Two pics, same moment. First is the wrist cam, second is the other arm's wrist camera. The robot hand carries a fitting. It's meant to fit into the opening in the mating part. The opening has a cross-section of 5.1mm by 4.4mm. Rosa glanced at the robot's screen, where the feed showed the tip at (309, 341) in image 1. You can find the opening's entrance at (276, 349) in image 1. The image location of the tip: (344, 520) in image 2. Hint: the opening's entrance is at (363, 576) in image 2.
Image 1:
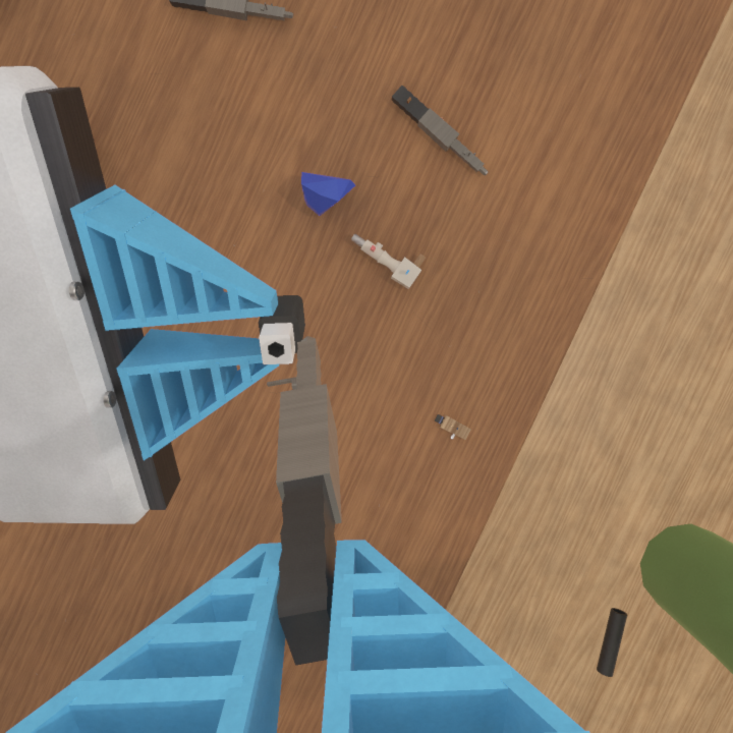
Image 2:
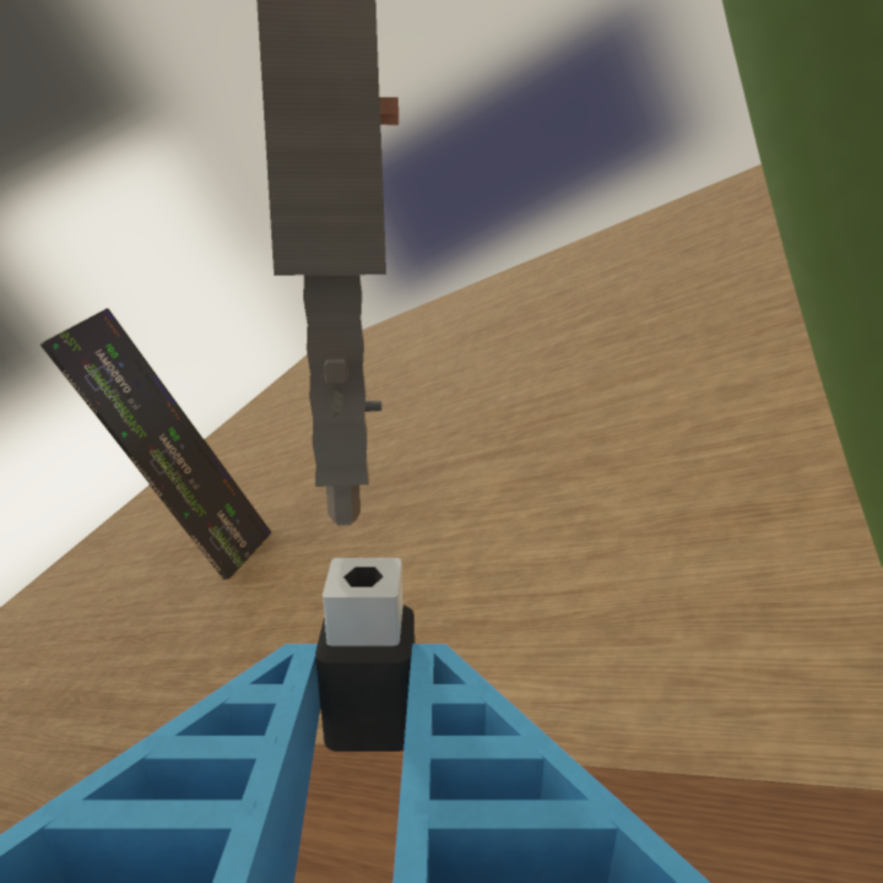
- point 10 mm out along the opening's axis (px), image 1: (271, 368)
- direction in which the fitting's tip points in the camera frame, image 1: [-0.09, -0.49, 0.87]
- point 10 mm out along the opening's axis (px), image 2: (359, 505)
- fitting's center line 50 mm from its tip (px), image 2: (324, 111)
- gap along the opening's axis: 2.4 mm
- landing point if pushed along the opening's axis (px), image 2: (345, 536)
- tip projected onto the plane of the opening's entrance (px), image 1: (309, 337)

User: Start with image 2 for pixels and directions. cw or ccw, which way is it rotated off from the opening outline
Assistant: ccw

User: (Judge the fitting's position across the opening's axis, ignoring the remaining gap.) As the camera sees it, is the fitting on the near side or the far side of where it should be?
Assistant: the far side

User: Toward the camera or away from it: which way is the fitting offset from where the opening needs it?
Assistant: Away

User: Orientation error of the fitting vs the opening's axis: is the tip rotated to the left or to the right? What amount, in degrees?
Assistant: left, 1°

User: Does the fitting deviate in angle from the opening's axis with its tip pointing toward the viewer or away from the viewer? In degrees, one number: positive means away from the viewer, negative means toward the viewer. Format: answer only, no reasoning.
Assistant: -4

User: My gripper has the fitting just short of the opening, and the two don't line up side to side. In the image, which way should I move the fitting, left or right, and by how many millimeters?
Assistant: Right, 1.9 mm

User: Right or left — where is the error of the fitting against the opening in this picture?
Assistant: Left

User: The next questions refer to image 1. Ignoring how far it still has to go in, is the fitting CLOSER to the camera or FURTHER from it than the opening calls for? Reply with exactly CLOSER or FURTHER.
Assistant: CLOSER

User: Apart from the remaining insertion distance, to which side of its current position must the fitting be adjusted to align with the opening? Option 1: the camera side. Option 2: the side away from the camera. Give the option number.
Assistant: 2
